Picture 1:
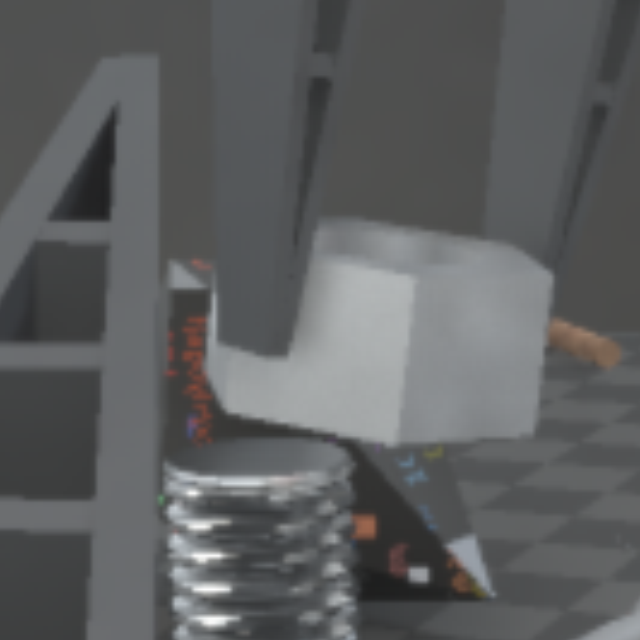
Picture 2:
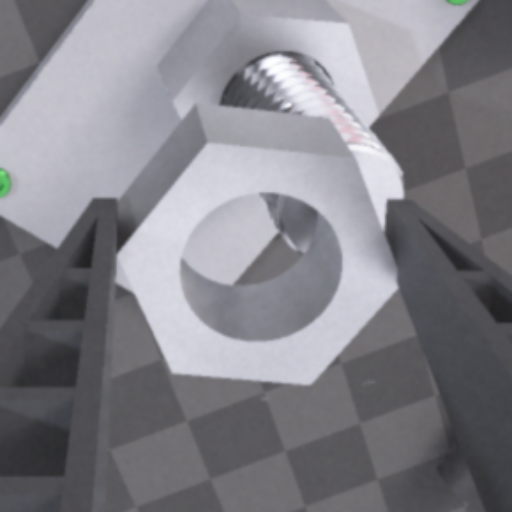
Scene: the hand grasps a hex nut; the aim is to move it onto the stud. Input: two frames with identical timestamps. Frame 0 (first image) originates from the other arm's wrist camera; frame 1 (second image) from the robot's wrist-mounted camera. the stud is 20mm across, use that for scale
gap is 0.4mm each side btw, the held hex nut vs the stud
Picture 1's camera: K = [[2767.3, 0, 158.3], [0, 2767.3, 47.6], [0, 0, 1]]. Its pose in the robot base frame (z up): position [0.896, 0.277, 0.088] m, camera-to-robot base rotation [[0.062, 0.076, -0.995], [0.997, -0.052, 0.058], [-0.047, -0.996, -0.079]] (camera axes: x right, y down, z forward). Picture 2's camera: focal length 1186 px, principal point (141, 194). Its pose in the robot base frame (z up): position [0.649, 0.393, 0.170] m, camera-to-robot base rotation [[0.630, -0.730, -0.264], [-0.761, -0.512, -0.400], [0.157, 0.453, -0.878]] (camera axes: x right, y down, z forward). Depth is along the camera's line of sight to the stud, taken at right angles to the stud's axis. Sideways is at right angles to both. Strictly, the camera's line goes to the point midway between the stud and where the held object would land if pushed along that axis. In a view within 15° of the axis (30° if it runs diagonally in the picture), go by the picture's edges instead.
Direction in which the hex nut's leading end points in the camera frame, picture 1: [-0.11, 0.99, 0.08]
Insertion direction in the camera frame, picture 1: [0.05, 1.00, 0.08]
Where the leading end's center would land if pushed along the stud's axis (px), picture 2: (239, 209)
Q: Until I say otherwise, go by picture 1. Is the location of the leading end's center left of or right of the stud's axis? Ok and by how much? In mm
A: Right, 11 mm
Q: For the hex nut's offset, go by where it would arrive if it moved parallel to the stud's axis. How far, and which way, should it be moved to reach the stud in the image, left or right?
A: 11 mm left
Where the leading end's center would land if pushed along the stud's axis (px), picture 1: (365, 430)
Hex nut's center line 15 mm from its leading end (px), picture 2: (259, 262)
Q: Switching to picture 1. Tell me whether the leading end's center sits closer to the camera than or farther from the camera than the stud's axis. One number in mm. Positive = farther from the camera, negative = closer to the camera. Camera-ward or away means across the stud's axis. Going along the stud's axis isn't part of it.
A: 10
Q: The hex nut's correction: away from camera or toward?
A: Toward the camera.
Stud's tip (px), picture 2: (343, 206)
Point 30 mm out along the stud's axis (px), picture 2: (418, 320)
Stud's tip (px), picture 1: (257, 457)
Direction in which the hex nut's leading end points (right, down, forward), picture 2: [-0.05, -0.36, 0.93]
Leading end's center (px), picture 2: (244, 218)
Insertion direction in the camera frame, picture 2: [-0.16, -0.45, 0.88]
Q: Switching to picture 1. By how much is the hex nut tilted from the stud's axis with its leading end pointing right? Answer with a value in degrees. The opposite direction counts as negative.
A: -9
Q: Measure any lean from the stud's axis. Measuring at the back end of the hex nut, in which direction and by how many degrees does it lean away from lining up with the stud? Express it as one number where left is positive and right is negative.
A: -9°
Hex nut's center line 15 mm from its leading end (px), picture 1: (380, 264)
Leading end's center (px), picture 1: (364, 405)
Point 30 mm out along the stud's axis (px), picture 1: (244, 163)
